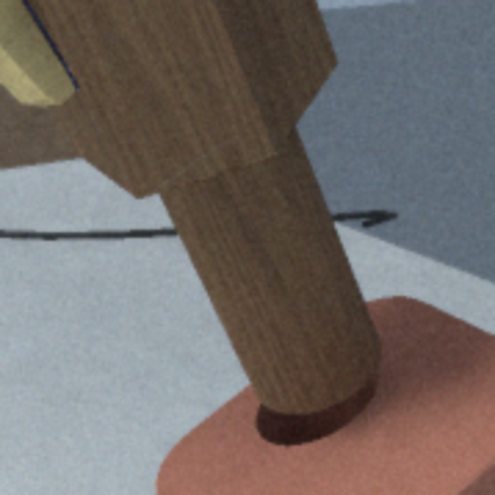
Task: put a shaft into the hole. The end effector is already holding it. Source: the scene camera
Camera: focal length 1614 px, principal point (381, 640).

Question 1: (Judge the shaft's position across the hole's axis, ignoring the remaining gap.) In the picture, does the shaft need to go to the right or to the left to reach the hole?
It needs to go to the left.
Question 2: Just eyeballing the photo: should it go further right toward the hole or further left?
It should go further left.
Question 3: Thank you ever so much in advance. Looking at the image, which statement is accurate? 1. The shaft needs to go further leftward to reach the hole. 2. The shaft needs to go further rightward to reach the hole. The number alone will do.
1
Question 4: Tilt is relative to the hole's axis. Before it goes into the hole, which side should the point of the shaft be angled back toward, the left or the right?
It should be angled back toward the right.
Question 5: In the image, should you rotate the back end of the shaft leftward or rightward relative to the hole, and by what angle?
Leftward, 3.5°
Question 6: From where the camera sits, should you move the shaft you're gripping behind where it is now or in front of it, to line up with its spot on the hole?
Behind
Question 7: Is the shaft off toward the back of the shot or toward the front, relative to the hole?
Toward the front
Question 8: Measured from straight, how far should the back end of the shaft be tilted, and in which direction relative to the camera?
5.7°, away from the camera
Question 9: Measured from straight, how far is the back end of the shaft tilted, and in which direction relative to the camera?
5.7°, toward the camera
